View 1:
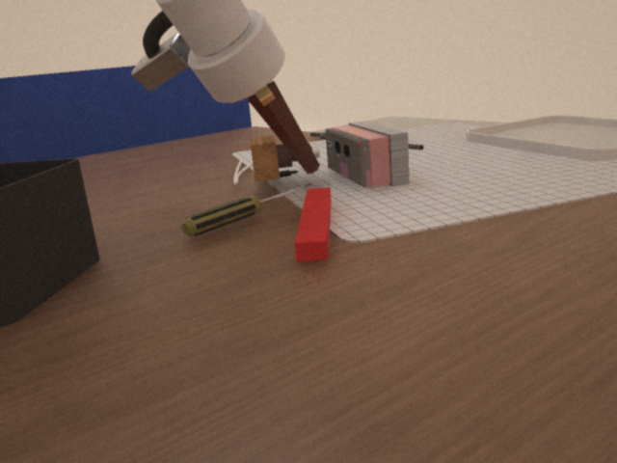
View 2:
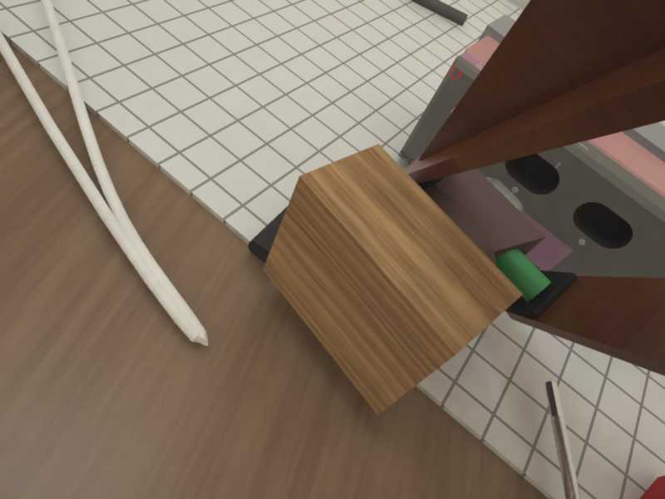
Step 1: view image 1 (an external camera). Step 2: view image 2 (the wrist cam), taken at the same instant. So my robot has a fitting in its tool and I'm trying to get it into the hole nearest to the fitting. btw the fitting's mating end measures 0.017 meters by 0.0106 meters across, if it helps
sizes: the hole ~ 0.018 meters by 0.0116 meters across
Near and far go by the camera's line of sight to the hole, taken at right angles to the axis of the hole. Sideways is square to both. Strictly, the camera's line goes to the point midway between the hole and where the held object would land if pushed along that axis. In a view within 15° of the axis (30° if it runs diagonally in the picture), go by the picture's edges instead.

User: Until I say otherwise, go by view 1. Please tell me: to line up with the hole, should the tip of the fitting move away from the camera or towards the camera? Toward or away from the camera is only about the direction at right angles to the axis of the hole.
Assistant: towards
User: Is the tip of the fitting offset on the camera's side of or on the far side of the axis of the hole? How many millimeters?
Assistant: 2.0 mm to the far side
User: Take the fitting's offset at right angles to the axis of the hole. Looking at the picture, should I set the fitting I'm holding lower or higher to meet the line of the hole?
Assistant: higher
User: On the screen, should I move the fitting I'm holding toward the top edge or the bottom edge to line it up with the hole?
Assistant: top
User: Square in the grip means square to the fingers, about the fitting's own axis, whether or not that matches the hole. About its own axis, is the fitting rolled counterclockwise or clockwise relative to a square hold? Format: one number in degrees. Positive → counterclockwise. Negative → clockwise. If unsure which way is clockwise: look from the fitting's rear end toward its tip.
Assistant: 20.0
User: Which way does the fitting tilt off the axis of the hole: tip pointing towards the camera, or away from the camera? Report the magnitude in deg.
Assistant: 10.6 deg towards
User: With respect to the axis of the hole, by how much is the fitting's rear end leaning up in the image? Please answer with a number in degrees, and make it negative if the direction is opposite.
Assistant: 1.1
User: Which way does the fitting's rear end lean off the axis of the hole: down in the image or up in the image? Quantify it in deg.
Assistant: 1.1 deg up
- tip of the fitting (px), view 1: [318, 151]
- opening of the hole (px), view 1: [337, 147]
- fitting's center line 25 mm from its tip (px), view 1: [293, 154]
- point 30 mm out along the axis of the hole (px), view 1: [309, 151]
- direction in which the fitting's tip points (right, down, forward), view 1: [0.99, -0.12, 0.06]
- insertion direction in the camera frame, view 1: [0.96, -0.16, 0.24]
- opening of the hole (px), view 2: [531, 171]
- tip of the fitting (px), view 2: [499, 201]
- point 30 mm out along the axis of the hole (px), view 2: [495, 216]
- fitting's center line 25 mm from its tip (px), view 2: [450, 233]
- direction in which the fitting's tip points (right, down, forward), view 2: [0.72, -0.39, 0.58]
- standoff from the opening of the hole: 19.8 mm
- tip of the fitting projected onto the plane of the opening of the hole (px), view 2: [522, 173]
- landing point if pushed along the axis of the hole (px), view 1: [337, 149]
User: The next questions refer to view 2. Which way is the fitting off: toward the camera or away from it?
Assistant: Away from the camera, 2.1 mm.
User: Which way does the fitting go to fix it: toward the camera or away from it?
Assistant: Toward the camera, 2.1 mm.
